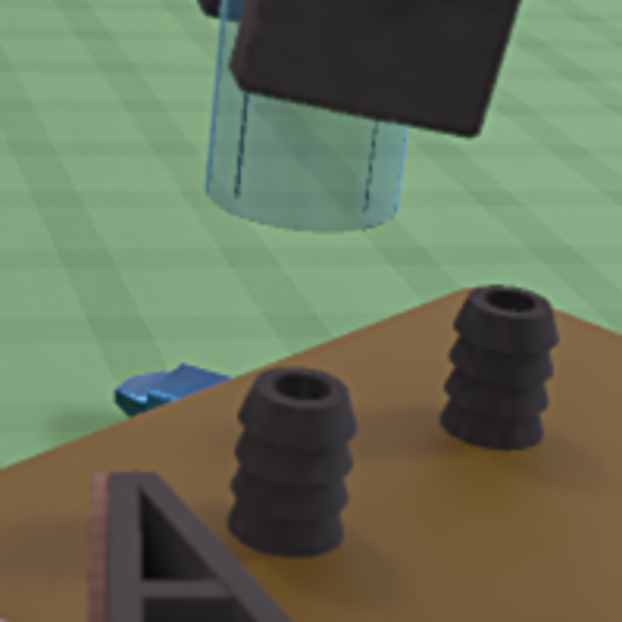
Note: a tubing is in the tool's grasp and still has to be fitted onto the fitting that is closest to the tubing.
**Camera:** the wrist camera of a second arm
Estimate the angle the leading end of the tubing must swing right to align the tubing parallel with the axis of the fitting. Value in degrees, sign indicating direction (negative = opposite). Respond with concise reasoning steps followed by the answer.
Leading end at (300, 198)
10 mm back along its center line: (314, 75)
If it were straight, that would be at (314, 75)
The difference has a component of 0.0 px right
At about 13.22 px/mm, that's 0.0 / 13.22 = 0.0 mm
Its tail end leans asin(0.0 / 10) = 0° that way
Answer: 0

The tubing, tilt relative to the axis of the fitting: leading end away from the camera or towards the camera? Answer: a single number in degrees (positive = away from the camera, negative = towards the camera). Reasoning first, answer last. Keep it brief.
If it were straight, the tubing would be seen about 71° from end-on
It's seen about 71° from end-on
Its tail end leans 71 - 71 = 0°
Answer: 0

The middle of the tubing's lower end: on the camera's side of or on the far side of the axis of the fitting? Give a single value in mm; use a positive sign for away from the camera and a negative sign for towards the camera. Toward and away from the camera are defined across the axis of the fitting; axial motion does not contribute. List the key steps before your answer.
Leading end at (300, 198), fitting at (301, 387)
Gap along the axis ≈ 16.7 mm
Pushed straight on, it lands at (279, 393)
Its miss has a component of 9.1 px towards the camera
Scale that way ≈ 5.31 px/mm
Offset = 9.1 / 5.31 = 1.7 mm
Answer: -1.7
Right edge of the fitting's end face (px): (348, 392)
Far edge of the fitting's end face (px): (303, 367)
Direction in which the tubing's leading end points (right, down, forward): [-0.08, 0.94, 0.32]
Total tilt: 0°
